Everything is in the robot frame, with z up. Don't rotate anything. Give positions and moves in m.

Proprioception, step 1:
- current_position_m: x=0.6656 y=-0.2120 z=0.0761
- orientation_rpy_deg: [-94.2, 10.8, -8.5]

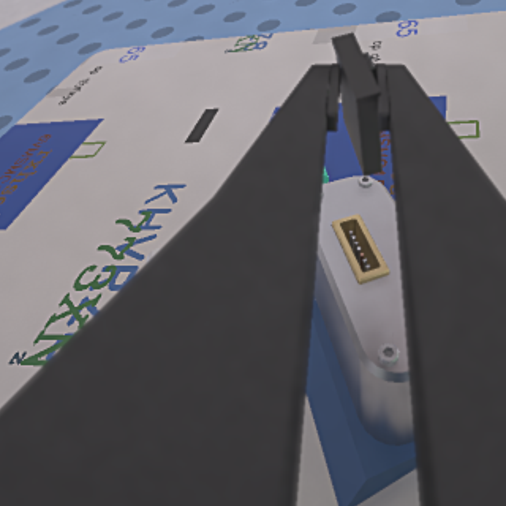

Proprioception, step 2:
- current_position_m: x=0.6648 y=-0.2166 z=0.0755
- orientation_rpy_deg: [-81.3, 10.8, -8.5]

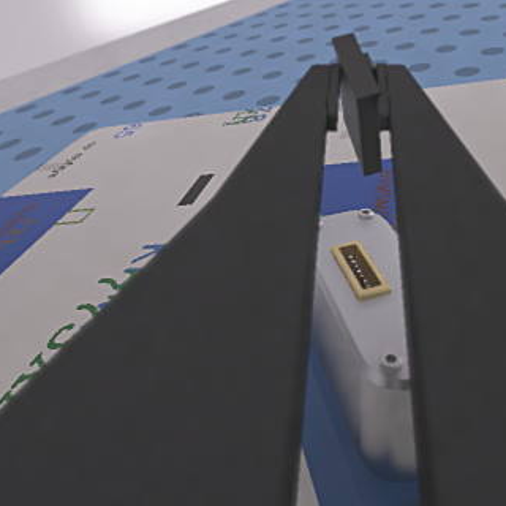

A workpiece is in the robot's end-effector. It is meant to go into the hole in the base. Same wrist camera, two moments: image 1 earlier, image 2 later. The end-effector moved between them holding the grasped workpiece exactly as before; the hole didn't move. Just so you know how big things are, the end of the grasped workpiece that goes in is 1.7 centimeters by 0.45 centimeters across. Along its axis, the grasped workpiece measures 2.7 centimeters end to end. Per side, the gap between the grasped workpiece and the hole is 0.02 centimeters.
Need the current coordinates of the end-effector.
x=0.6648 y=-0.2166 z=0.0755
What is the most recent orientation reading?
[-81.3, 10.8, -8.5]
